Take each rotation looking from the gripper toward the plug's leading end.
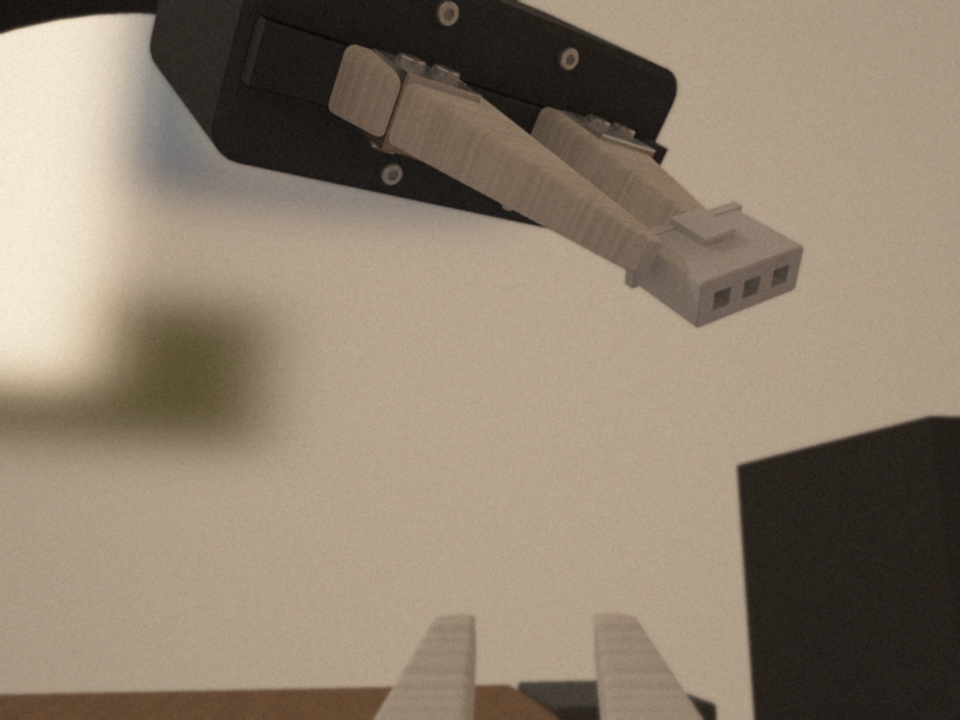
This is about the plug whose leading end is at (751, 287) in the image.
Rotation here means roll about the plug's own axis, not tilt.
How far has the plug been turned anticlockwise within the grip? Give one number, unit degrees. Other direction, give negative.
-26
